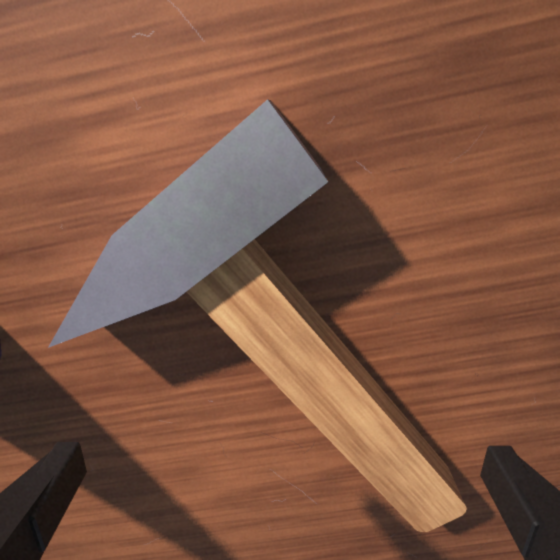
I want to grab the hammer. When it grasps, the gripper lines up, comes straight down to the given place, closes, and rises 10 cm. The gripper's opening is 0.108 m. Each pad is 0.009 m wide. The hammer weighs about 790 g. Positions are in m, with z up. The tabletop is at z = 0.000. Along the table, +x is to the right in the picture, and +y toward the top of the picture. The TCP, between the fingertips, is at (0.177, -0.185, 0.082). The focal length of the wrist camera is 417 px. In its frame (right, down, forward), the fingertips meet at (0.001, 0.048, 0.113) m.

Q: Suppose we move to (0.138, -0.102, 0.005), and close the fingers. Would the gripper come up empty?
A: Yes.

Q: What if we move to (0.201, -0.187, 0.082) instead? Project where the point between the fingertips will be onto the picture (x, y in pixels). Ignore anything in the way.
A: (369, 464)

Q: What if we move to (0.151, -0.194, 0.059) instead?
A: (202, 422)

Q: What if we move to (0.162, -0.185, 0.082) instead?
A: (225, 458)

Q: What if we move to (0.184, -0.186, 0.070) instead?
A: (306, 429)

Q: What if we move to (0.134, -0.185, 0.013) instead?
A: (182, 328)

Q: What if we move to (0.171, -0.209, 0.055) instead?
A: (266, 449)

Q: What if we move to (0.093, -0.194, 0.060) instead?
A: (27, 422)
